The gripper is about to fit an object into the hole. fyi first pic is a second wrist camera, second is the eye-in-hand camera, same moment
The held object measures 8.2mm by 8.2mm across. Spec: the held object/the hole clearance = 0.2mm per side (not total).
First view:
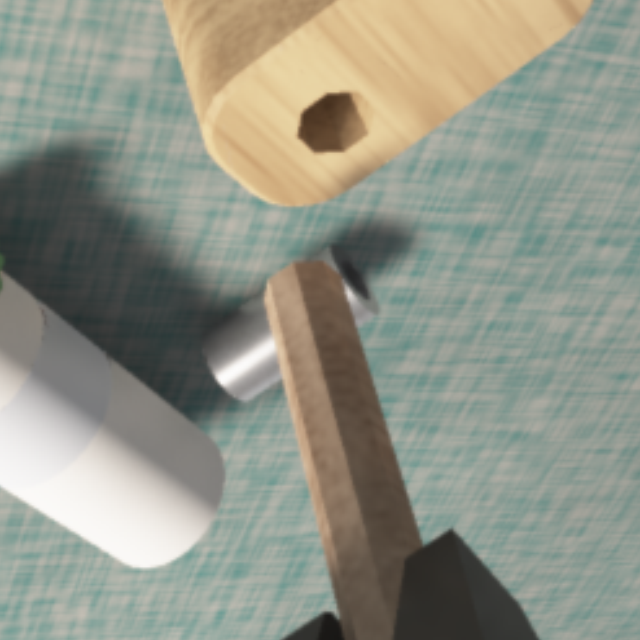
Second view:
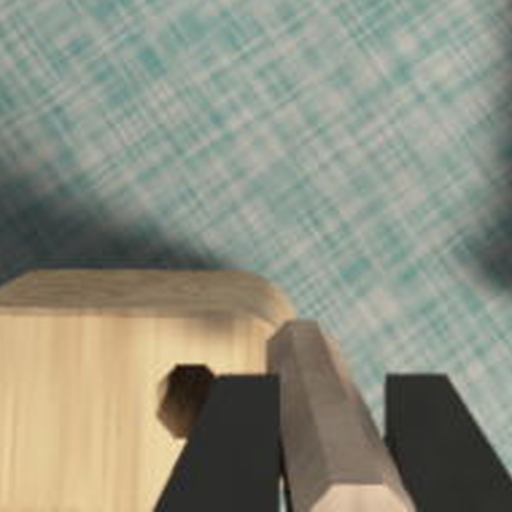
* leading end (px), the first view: [302, 287]
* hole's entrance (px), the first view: [335, 123]
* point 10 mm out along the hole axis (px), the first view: [361, 181]
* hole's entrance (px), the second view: [190, 401]
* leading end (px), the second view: [301, 357]
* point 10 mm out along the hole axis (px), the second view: [183, 420]
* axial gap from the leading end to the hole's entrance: 11.0 mm
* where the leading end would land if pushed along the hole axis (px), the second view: [300, 340]
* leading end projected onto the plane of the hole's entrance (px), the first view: [279, 220]
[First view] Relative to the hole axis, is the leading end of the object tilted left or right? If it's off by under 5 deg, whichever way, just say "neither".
neither
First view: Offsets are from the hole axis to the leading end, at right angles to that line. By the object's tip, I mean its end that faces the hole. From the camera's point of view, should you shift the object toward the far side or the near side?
The near side
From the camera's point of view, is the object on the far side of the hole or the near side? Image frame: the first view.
The far side
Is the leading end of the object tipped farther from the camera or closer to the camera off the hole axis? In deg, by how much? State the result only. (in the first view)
0 deg
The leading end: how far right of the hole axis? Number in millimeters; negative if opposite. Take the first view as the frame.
-10.0
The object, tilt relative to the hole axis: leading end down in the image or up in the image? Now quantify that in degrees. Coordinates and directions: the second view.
1 deg up
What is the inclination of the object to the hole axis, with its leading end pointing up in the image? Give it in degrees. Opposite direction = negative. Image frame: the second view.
1
